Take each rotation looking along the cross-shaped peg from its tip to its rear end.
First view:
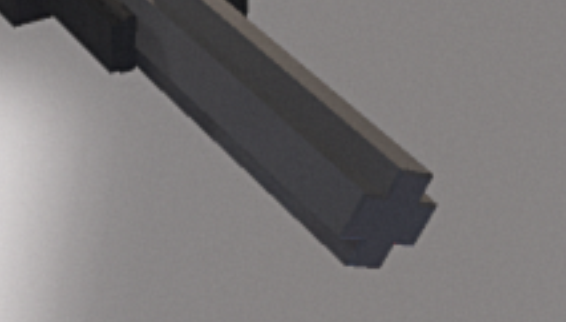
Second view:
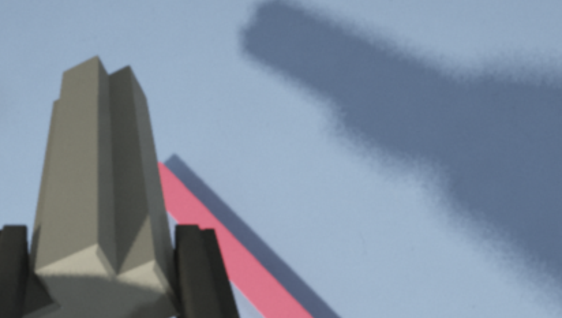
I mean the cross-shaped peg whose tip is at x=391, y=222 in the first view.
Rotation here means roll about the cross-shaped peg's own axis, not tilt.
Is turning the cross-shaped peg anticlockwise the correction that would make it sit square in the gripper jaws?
Yes
